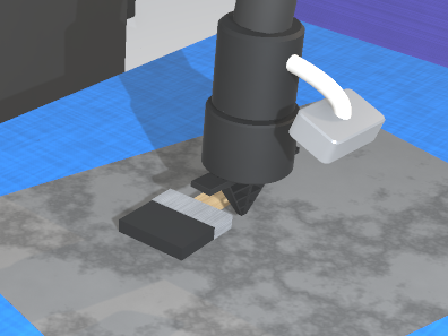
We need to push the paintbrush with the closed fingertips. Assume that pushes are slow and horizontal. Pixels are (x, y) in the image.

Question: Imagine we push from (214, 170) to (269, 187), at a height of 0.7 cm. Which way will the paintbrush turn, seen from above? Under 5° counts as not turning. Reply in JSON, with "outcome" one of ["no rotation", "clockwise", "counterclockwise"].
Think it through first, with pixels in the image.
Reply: In the image, it goes mostly right.
The center of mass is at (197, 210).
The push's line passes above the center of mass.
Pushing right, above the center of mass, turns it clockwise.
Answer: {"outcome": "clockwise"}
